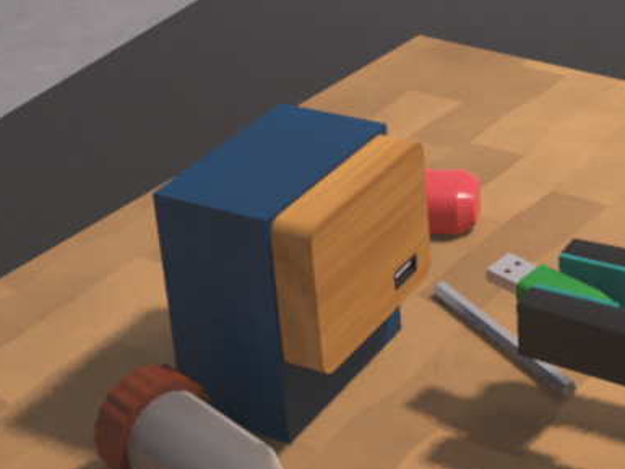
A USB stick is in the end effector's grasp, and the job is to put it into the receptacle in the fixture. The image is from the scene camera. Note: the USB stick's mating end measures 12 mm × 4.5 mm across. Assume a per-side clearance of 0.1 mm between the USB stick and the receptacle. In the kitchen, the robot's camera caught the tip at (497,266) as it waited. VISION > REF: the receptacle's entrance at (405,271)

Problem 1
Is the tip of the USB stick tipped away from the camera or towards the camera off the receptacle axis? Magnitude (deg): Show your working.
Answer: Tip at (497,266)
10 mm back along its center line: (523,279)
If it were straight, that would be at (526,273)
The difference has a component of 0.8 px towards the camera
At about 1.27 px/mm, that's 0.8 / 1.27 = 0.6 mm
Its back end leans asin(0.6 / 10) = 3° that way, so its tip points away from the camera
Answer: away, 3°

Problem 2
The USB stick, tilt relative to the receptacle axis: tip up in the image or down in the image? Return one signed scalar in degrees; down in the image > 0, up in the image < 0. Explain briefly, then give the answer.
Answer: Tip at (497,266)
10 mm back along its center line: (523,279)
If it were straight, that would be at (526,273)
The difference has a component of 6.5 px down in the image
At about 3.32 px/mm, that's 6.5 / 3.32 = 2.0 mm
Its back end leans asin(2.0 / 10) = 12° that way, so its tip points up in the image
Answer: -12

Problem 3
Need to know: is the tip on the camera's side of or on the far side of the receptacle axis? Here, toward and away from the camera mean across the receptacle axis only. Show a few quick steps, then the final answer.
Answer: Tip at (497,266), receptacle at (405,271)
Gap along the axis ≈ 32.2 mm
Pushed straight in, it lands at (406,244)
Its miss has a component of 5.3 px towards the camera
Scale that way ≈ 1.43 px/mm
Offset = 5.3 / 1.43 = 3.7 mm
Answer: camera's side

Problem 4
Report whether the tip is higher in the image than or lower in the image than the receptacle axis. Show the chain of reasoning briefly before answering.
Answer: Tip at (497,266), receptacle at (405,271)
Gap along the axis ≈ 32.2 mm
Pushed straight in, it lands at (406,244)
Its miss has a component of 26.3 px up in the image
Scale that way ≈ 3.18 px/mm
Offset = 26.3 / 3.18 = 8.3 mm
Answer: higher
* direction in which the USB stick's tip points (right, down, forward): [-0.78, -0.30, 0.54]
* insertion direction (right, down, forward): [-0.87, -0.13, 0.47]
